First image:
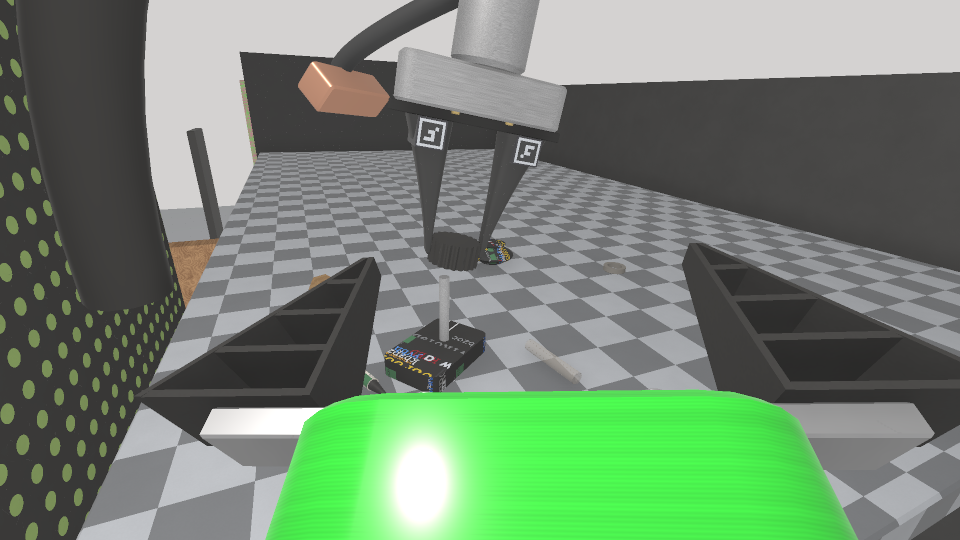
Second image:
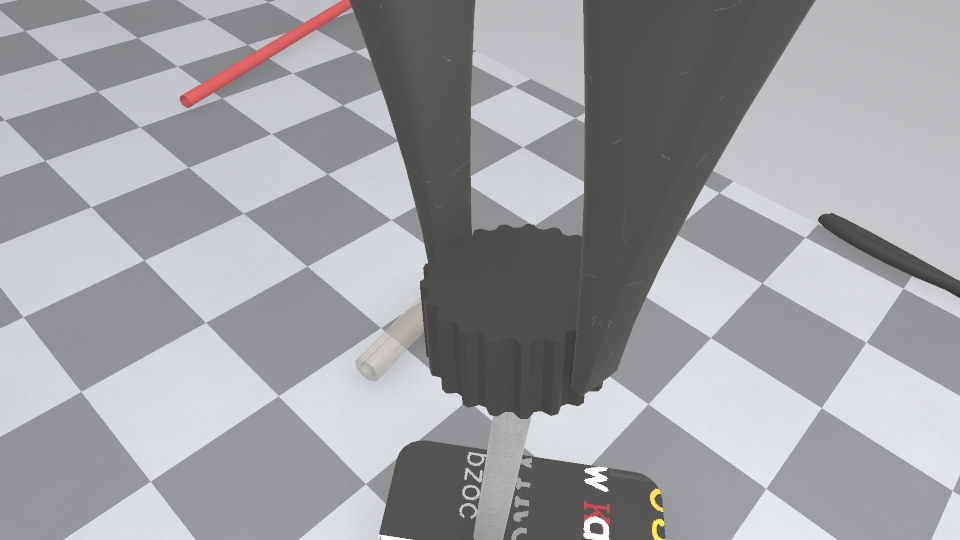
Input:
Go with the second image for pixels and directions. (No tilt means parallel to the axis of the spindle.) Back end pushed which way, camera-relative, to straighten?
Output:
Toward the camera.

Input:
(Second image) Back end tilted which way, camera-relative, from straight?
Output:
Away from the camera.

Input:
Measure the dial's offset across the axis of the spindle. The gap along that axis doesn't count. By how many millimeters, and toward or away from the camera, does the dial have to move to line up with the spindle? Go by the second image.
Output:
6.2 mm toward the camera.

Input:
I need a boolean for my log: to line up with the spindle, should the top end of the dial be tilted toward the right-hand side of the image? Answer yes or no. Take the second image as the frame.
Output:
yes

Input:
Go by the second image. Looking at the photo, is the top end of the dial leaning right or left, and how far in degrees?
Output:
Left, 7°

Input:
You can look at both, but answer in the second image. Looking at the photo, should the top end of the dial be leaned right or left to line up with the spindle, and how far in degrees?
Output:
Right, 7°

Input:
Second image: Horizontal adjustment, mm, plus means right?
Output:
1.1 mm

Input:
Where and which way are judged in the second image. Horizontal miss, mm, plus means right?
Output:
-1.1 mm

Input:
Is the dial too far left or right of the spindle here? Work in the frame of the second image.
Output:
left
